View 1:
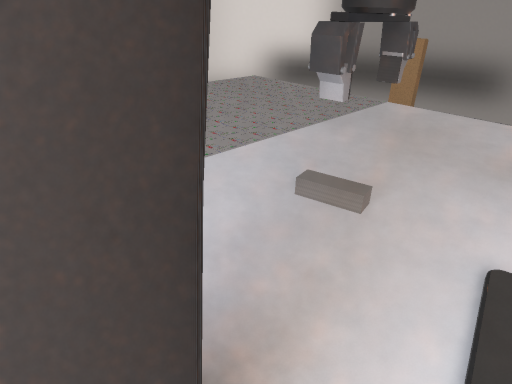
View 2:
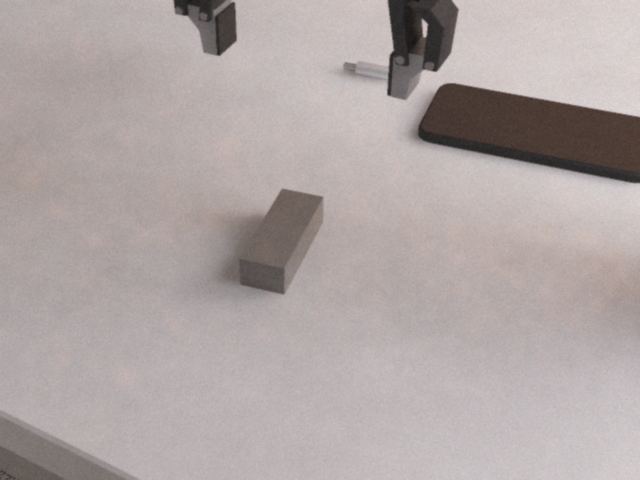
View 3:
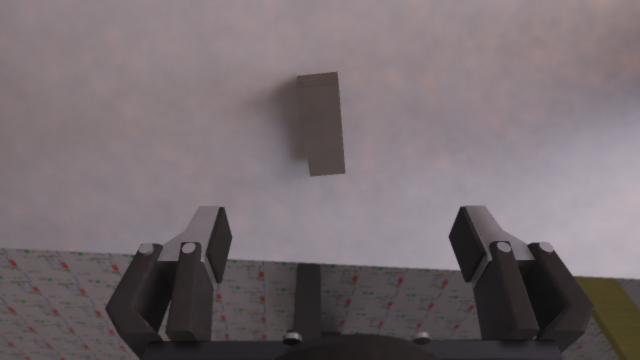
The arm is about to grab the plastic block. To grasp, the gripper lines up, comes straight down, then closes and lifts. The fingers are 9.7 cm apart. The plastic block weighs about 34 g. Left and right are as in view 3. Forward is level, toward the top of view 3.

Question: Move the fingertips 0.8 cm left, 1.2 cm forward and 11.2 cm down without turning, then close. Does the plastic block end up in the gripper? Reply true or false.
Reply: true

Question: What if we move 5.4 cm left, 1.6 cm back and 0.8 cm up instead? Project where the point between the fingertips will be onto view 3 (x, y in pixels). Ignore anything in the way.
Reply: (218, 260)

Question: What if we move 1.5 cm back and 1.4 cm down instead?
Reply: (338, 220)
